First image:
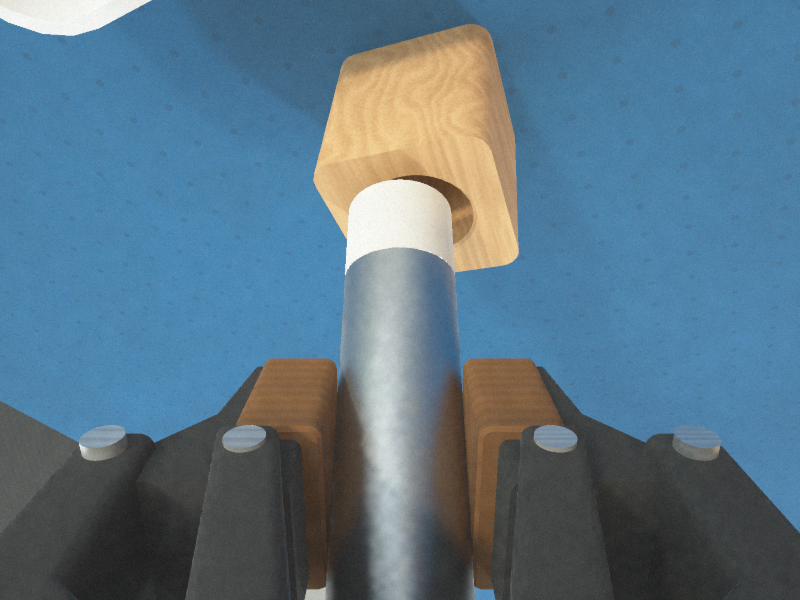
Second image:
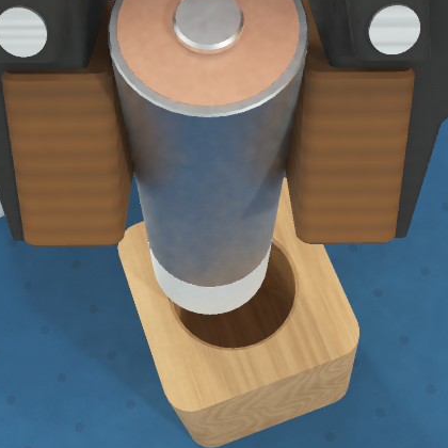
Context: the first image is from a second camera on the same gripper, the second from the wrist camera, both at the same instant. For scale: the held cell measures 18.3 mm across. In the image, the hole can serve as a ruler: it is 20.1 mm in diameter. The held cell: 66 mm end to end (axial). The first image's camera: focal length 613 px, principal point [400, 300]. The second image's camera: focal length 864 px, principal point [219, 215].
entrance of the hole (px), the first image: [419, 218]
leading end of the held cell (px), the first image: [400, 214]
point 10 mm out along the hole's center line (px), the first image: [415, 259]
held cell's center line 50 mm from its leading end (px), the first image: [400, 496]
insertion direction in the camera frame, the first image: [0.09, -0.80, 0.59]
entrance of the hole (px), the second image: [233, 286]
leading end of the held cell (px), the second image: [210, 259]
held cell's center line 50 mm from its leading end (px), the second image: [208, 106]
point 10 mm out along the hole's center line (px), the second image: [228, 263]
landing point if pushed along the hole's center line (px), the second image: [211, 266]
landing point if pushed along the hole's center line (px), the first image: [401, 203]

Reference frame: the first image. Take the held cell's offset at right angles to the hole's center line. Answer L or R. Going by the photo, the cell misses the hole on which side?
L

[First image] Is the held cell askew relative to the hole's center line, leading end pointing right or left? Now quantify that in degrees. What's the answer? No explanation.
left, 5°

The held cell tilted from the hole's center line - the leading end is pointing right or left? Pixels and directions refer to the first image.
left

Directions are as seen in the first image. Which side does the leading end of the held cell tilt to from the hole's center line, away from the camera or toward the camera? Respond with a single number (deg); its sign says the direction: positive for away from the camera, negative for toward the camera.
-2

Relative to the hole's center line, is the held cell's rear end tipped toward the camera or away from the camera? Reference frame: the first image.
away

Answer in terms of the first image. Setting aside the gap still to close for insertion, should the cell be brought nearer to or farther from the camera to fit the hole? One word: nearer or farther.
farther

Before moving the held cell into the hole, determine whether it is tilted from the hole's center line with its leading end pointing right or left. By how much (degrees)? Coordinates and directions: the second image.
left, 5°
